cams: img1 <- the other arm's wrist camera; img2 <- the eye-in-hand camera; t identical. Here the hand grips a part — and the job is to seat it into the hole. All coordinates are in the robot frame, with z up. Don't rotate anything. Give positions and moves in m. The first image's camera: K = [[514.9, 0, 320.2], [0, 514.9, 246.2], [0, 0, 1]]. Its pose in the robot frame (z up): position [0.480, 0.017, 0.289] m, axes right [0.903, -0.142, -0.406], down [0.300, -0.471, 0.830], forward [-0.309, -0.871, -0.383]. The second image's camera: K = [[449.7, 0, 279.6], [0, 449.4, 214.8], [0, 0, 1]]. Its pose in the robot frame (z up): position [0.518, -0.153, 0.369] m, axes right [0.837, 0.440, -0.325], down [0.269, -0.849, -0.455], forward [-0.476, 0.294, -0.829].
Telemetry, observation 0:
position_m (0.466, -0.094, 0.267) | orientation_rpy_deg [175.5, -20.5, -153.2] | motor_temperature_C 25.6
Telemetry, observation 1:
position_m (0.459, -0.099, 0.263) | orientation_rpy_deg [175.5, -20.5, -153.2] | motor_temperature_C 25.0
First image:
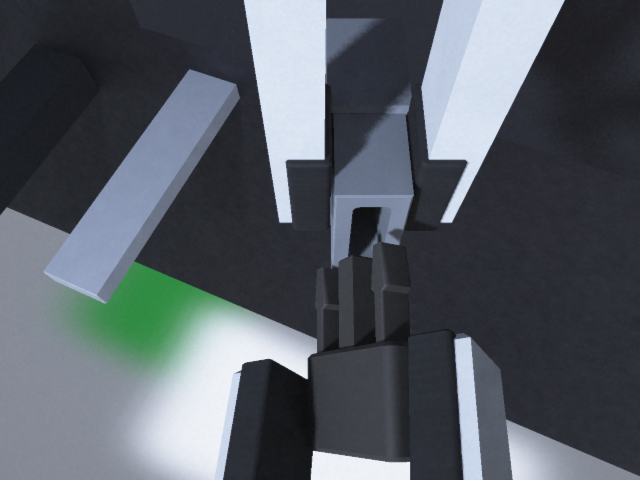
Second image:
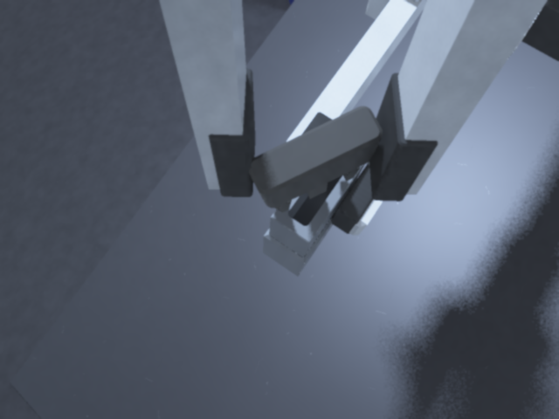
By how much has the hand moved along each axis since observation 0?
(-0.007, -0.005, -0.004)
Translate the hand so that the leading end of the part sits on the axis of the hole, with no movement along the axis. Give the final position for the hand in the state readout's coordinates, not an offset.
(0.461, -0.097, 0.262)
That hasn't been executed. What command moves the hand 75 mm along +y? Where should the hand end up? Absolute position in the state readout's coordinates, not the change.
(0.459, -0.024, 0.263)
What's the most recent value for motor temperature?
25.0 C
